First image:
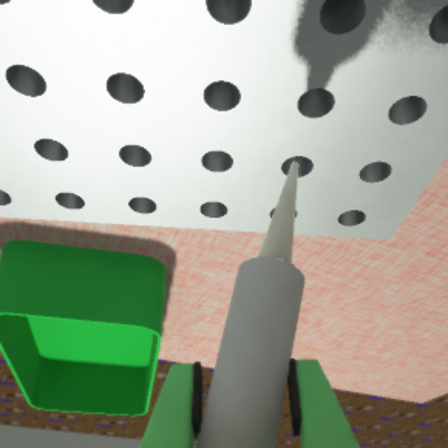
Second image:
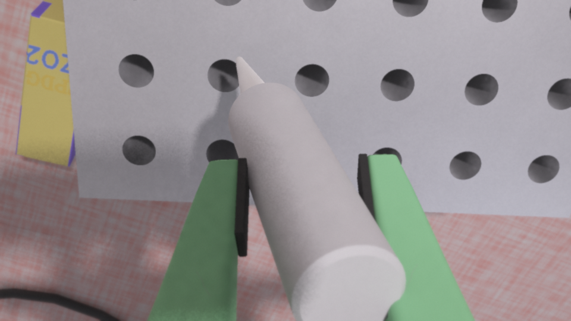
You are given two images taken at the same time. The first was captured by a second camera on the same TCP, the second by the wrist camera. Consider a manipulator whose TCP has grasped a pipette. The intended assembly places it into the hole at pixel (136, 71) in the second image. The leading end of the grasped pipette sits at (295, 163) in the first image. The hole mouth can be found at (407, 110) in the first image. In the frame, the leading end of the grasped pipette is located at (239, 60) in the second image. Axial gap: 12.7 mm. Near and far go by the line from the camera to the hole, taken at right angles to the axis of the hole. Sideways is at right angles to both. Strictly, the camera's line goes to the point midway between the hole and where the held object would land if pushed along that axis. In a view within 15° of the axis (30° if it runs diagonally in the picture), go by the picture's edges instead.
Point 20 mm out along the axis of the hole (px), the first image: (414, 171)
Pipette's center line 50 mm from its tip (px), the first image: (262, 321)
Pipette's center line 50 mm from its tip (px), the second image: (279, 145)
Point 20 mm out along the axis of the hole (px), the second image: (123, 95)
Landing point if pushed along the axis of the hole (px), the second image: (240, 46)
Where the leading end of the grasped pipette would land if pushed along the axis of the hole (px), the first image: (294, 127)
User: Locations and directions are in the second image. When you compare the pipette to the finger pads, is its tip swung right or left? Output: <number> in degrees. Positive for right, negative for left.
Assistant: -13
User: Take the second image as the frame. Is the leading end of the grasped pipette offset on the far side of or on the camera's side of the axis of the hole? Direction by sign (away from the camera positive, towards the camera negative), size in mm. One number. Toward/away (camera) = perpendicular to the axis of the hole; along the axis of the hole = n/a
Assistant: -17.4
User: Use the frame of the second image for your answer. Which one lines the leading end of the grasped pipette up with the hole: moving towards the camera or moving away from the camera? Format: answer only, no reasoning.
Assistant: Away
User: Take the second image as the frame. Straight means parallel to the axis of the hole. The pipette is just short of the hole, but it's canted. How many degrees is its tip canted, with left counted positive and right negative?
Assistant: +11°
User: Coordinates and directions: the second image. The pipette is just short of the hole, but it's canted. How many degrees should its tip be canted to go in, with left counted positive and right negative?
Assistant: -11°
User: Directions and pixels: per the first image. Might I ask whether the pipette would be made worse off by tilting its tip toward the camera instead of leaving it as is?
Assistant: No
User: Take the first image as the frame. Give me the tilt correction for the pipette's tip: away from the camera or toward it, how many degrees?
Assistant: Toward the camera, 6°
